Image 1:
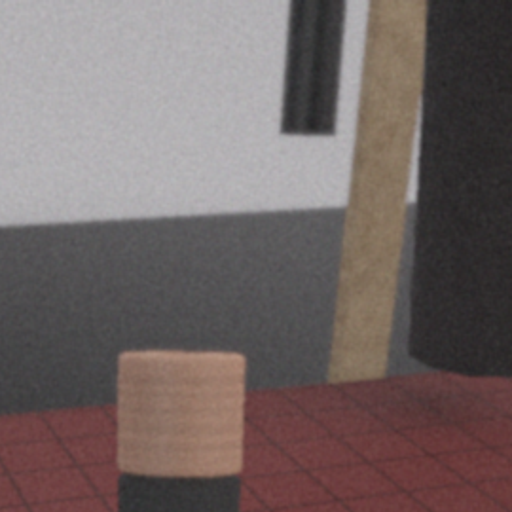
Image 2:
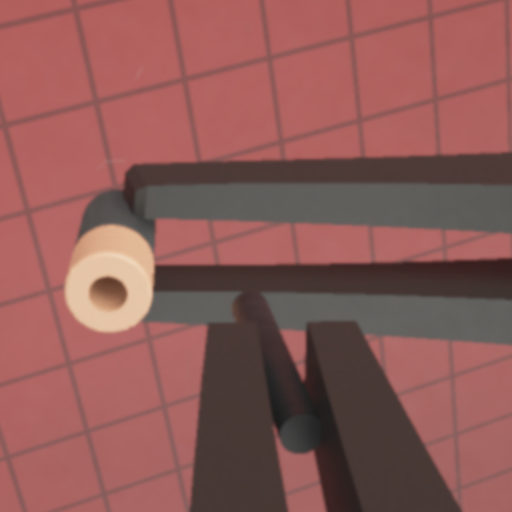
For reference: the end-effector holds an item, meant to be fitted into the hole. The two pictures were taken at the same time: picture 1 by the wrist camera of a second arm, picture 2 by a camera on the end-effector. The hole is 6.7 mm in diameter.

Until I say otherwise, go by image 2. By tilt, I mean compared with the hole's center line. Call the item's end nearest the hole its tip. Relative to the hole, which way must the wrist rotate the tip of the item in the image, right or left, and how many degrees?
Right, 6 degrees
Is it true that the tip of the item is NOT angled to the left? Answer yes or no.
no
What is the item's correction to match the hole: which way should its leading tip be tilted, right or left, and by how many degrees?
Right, 6 degrees
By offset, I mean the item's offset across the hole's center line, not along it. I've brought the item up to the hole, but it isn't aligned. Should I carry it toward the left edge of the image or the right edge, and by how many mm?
The left edge, 22 mm
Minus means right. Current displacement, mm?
-22 mm
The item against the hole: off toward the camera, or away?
toward the camera
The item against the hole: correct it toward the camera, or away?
away
